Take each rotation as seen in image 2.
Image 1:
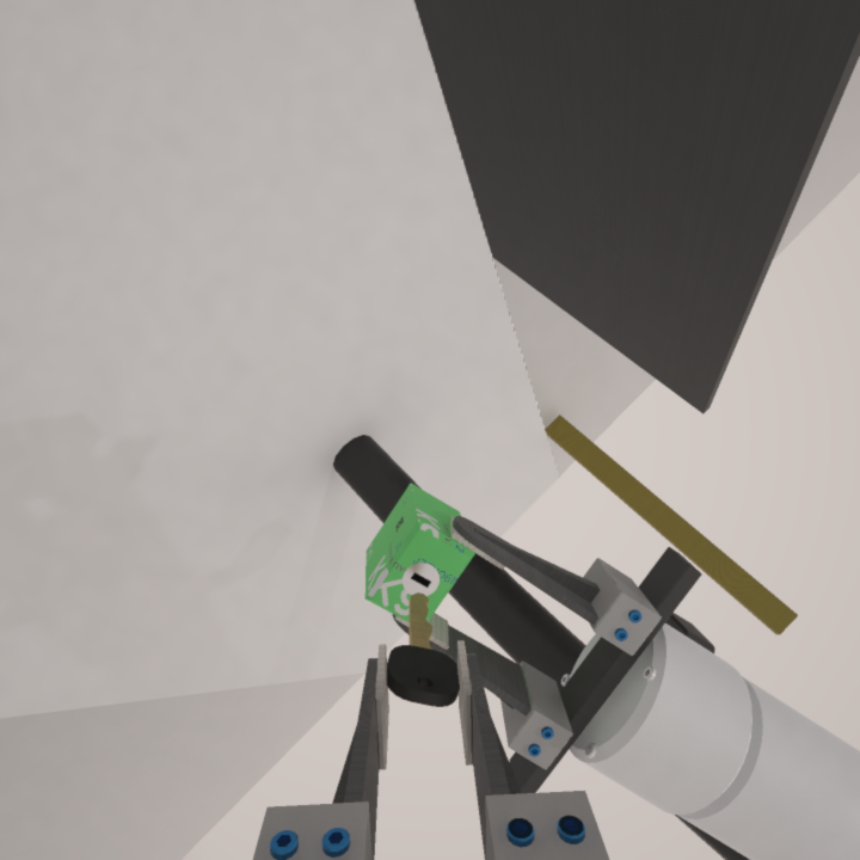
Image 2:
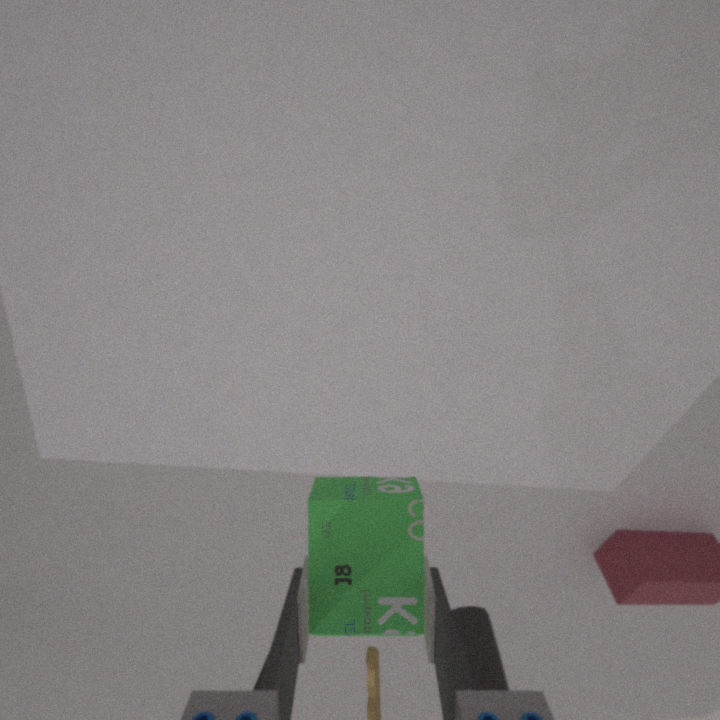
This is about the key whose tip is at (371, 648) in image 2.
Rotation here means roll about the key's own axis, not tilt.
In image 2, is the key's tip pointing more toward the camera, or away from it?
toward
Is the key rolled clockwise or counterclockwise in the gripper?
counterclockwise
